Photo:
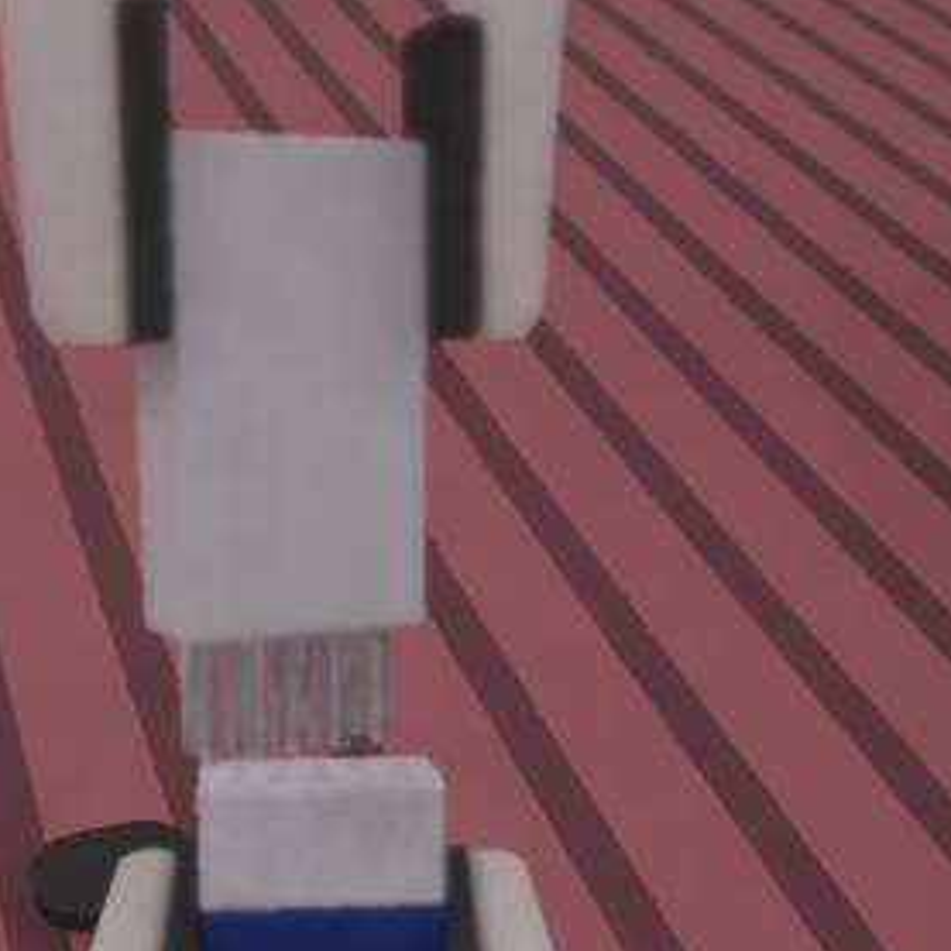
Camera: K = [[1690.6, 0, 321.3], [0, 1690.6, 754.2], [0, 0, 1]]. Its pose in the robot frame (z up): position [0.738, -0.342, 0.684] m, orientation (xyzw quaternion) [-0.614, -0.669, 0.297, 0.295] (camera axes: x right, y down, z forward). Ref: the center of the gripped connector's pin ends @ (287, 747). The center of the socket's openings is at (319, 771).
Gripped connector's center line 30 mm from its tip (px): (277, 169)
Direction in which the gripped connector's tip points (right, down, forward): [0.01, 0.97, 0.23]
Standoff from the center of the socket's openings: 4 mm
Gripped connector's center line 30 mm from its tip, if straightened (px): (277, 169)
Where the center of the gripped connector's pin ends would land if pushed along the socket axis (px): (289, 824)
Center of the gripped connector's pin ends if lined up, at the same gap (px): (318, 702)
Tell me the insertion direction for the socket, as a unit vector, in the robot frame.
[0.45, 0.07, -0.89]
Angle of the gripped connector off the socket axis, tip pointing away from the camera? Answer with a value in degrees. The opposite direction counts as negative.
0.0
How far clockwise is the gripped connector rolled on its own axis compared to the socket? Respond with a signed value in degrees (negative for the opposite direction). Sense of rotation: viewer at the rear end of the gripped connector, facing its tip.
-23.1
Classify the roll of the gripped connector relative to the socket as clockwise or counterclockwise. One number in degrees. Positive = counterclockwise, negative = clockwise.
23.1
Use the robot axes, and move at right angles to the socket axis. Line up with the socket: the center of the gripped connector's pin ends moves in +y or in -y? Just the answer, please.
+y
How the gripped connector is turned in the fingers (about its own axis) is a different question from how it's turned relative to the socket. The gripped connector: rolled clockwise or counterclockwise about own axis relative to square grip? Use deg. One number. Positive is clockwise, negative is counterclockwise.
-4.7
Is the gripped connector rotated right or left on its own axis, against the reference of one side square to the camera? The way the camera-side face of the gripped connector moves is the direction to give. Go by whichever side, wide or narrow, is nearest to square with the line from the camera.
Right
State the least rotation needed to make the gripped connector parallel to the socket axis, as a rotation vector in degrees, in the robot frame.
[0, 0, 0]
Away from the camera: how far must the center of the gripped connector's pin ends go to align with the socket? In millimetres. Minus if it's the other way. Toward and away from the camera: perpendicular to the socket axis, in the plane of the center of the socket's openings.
12
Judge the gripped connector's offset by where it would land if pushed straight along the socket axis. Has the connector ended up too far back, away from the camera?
No
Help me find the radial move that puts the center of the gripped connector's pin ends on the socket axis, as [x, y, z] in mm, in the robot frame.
[-10.9, 1.0, -5.4]
